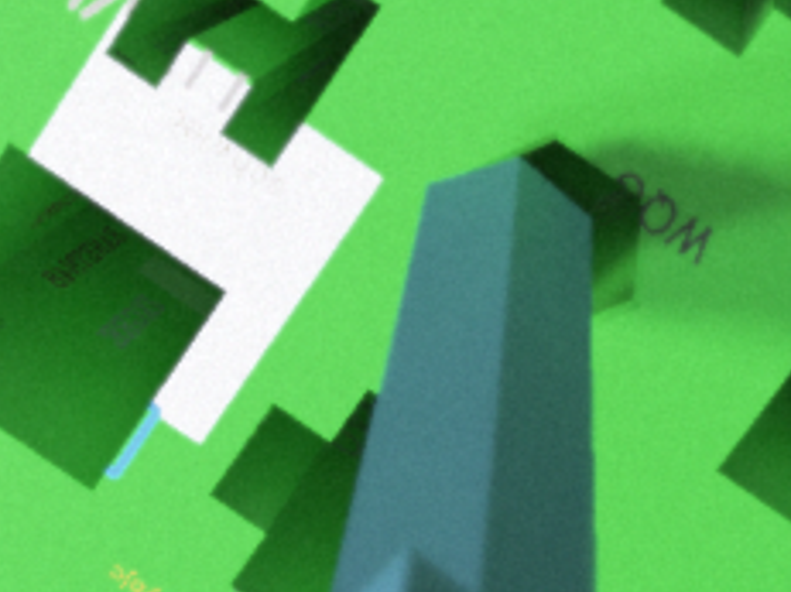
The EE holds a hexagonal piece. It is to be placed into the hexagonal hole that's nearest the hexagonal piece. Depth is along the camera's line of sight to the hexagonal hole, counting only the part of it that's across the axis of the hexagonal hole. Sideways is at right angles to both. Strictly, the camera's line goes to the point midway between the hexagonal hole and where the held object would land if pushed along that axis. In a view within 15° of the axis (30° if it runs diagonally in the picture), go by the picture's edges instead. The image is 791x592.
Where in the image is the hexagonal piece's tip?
(498, 244)
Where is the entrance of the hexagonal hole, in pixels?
(547, 242)
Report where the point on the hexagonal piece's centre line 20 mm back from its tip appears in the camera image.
(486, 350)
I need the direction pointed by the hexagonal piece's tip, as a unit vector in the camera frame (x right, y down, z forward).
[-0.04, -0.26, 0.96]
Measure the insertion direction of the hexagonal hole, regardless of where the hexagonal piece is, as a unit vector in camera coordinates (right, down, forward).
[0.08, -0.15, 0.99]
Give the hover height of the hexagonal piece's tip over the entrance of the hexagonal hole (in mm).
8.9
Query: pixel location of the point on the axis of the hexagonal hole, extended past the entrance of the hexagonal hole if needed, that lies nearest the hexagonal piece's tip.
(534, 271)
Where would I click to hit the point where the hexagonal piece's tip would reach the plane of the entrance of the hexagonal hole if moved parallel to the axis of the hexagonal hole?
(514, 216)
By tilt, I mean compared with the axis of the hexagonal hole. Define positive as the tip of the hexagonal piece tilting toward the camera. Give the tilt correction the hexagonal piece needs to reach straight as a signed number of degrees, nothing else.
-3.1
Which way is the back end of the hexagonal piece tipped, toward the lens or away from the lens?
Away from the lens
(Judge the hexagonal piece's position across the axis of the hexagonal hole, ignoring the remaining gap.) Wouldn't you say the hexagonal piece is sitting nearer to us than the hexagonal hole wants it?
Yes
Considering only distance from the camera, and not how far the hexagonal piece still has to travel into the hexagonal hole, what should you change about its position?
Move it farther from the camera
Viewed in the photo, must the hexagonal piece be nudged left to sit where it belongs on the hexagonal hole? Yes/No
No
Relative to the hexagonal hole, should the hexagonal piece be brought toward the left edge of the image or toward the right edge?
It should be brought toward the right edge.
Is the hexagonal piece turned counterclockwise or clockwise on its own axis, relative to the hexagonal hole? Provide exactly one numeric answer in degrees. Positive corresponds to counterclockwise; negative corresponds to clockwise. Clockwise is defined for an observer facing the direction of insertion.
-9.1
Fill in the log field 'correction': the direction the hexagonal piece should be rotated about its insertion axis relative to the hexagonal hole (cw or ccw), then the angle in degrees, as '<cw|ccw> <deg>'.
ccw 9.1
